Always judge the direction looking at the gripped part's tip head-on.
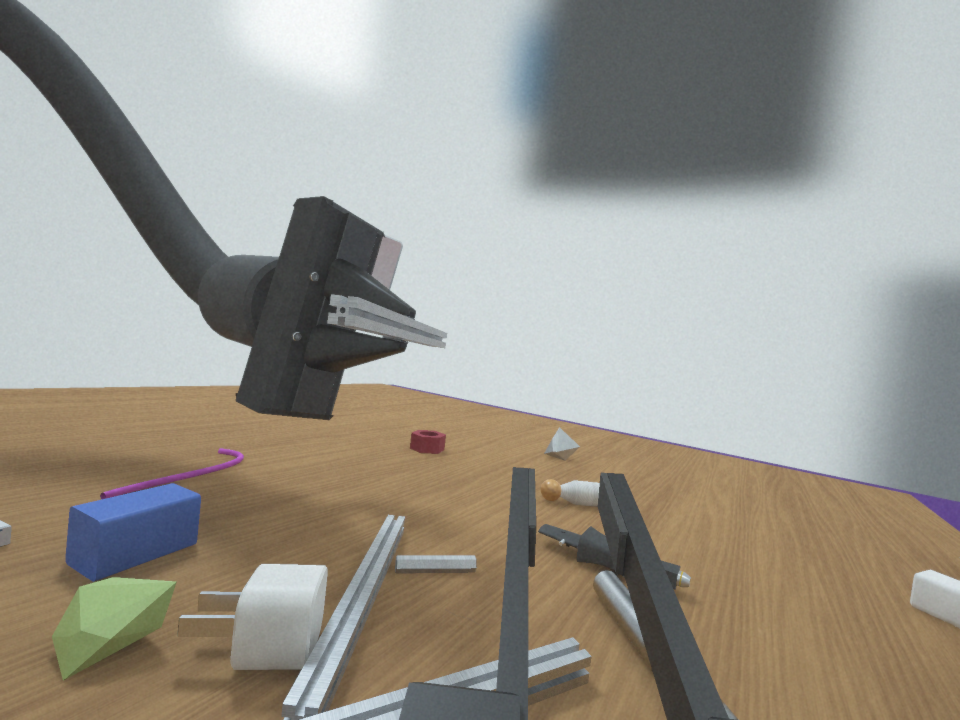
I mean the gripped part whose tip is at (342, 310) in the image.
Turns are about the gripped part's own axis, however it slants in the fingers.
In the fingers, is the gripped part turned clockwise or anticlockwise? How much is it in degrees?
7 degrees anticlockwise
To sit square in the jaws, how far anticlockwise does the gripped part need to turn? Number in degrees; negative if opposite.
-7
